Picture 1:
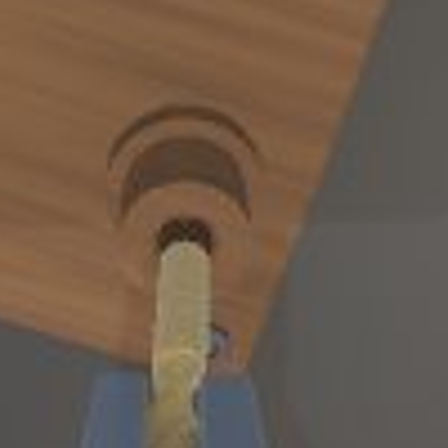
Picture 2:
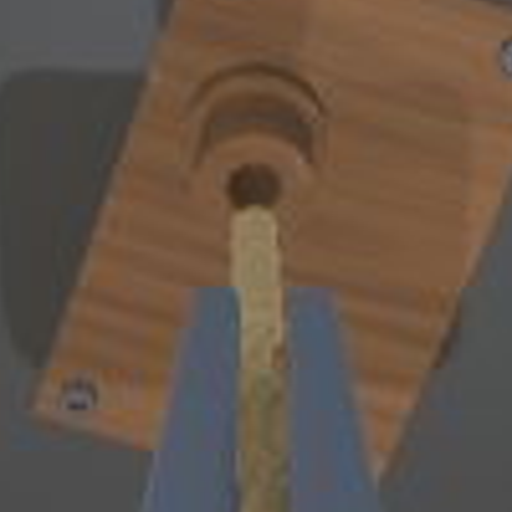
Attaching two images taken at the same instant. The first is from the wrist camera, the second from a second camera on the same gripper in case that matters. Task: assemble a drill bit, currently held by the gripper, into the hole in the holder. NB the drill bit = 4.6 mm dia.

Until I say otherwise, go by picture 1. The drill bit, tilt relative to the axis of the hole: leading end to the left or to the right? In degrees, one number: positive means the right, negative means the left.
+1
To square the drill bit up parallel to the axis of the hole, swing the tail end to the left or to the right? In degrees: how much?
right, 1 deg
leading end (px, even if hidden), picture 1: [185, 260]
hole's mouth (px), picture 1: [185, 244]
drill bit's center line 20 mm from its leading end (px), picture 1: [180, 345]
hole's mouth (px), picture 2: [254, 190]
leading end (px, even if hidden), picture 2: [254, 224]
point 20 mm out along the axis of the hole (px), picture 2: [252, 265]
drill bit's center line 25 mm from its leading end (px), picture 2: [258, 331]
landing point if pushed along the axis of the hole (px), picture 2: [254, 199]
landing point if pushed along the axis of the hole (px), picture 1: [185, 234]
